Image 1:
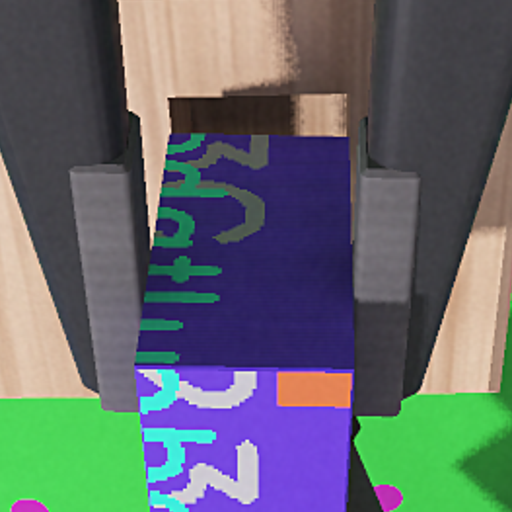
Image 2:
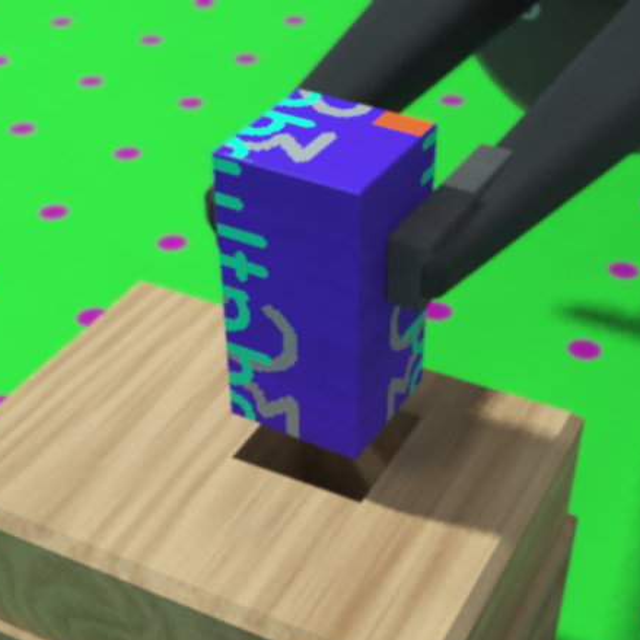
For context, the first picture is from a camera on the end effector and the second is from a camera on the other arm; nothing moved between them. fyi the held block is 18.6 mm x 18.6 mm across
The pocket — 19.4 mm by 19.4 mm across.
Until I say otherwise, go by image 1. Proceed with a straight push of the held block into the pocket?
No. Roll the held block 2° counterclockwise, as seen from its rear end. Then slide it straight in.
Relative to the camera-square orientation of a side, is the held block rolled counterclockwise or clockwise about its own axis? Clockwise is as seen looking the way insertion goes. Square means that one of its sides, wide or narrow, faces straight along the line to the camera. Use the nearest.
Counterclockwise
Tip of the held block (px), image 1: (260, 213)
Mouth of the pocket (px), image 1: (262, 177)
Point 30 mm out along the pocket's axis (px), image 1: (252, 346)
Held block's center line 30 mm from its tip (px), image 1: (249, 394)
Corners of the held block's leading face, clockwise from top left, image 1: (169, 132), (349, 135), (342, 286), (179, 283)
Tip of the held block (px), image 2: (328, 397)
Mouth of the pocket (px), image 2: (328, 436)
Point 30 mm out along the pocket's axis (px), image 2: (327, 249)
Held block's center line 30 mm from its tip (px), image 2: (327, 197)
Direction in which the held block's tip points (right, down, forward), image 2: [-0.01, 0.76, 0.65]
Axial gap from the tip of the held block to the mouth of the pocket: 7.0 mm
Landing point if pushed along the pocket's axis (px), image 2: (328, 436)
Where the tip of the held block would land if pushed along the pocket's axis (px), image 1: (262, 177)
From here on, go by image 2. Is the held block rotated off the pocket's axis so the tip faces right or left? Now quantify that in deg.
0°
